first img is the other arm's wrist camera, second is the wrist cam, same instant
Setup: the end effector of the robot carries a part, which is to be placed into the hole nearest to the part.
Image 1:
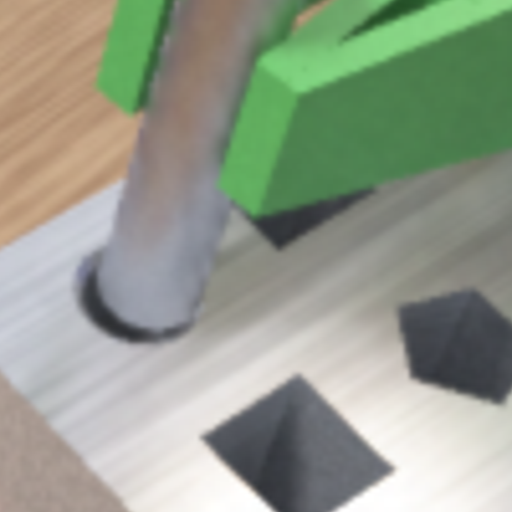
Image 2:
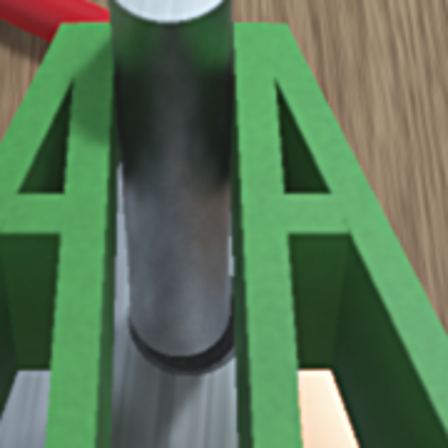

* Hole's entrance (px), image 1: [137, 293]
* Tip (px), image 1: [149, 285]
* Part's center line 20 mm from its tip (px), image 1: [188, 160]
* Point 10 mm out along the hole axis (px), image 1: [156, 230]
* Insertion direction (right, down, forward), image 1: [-0.05, 0.65, 0.75]
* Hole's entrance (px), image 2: [188, 315]
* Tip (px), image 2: [180, 308]
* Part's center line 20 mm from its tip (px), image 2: [176, 194]
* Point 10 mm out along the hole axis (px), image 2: [189, 264]
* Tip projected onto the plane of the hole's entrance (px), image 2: [180, 318]
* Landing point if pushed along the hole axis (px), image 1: [146, 297]
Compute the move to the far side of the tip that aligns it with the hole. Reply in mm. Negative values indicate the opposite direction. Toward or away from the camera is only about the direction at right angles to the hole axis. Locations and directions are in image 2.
0
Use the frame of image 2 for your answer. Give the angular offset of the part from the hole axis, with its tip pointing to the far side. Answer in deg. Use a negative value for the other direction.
-2
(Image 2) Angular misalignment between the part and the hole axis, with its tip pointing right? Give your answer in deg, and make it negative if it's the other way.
1
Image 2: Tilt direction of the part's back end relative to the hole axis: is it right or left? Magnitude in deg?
1 deg left
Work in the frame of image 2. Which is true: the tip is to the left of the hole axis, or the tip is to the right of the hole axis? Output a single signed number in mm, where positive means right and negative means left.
-1
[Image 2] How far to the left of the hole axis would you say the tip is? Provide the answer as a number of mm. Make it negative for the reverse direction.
1
